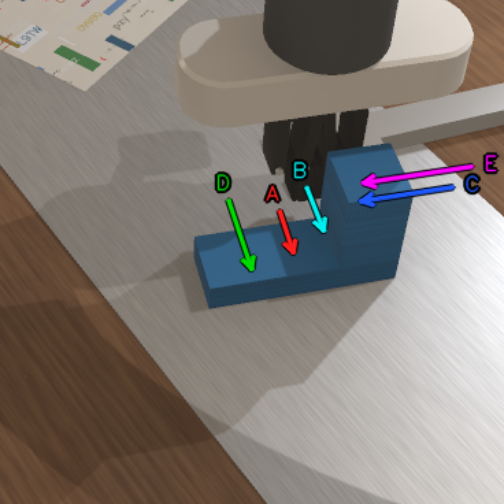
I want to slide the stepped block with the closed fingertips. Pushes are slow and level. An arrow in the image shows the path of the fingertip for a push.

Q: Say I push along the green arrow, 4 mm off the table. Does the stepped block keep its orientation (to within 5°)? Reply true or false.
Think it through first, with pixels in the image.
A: The push goes from (228, 200) to (251, 268).
In the image, it goes mostly down.
The center of mass is at (328, 232). Projected to the push's height, it's at (324, 257).
The push's line passes left of the center of mass.
Pushing down, left of the center of mass, turns it counterclockwise.
Answer: false
